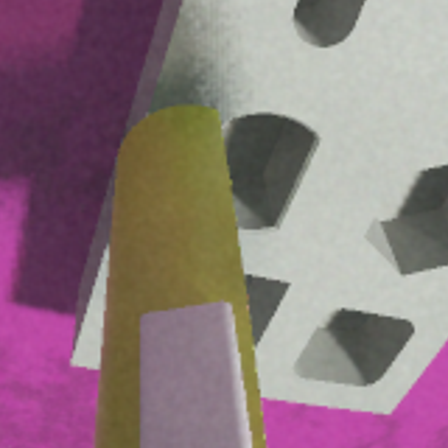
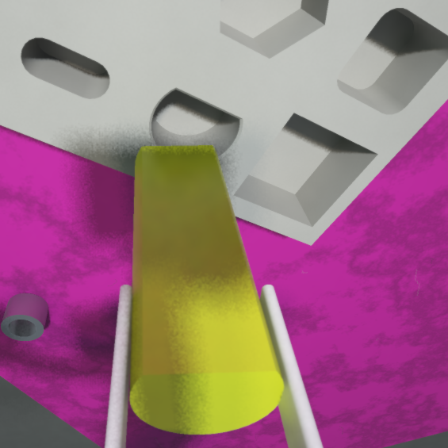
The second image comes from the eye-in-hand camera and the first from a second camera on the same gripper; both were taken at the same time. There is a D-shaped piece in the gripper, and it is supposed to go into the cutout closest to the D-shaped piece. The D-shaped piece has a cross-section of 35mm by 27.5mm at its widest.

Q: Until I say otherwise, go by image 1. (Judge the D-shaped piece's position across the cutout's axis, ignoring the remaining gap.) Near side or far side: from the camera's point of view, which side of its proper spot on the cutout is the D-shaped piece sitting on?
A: Near side
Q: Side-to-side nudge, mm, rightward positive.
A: 17.4 mm
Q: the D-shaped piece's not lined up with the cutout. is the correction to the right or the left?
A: to the right
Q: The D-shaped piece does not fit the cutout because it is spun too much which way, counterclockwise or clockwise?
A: counterclockwise
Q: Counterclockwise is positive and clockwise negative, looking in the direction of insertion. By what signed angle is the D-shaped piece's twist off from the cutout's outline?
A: +26°
